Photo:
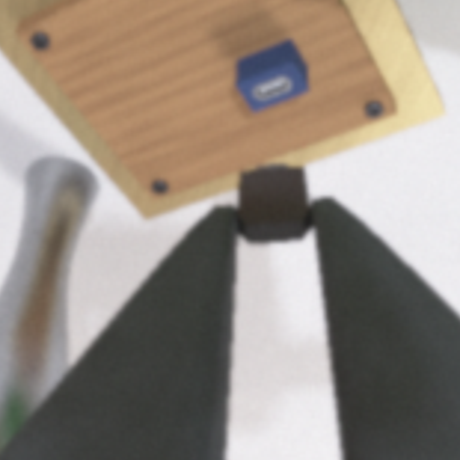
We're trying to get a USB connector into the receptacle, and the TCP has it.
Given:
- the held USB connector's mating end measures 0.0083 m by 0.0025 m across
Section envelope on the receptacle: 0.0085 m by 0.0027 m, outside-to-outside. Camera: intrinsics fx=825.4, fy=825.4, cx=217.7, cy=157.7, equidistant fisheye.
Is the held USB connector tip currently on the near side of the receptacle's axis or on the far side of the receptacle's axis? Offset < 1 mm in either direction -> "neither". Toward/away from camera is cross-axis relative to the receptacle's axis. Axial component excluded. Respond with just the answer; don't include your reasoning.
neither

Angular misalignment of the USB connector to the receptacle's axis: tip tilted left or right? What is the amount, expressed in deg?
1° left

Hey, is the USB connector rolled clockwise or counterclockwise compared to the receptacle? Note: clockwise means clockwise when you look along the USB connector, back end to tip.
Clockwise

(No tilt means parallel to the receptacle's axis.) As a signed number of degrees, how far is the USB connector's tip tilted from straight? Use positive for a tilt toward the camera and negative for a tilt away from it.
-24°
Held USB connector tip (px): (272, 168)
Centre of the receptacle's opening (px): (272, 88)
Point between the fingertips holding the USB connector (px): (274, 216)
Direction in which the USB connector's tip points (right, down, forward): [0.05, -0.34, 0.94]
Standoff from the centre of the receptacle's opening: 30.1 mm
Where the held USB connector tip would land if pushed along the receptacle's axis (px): (272, 88)
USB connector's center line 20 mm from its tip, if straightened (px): (272, 232)
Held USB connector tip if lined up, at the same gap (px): (272, 168)
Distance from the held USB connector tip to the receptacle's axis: 0.1 mm
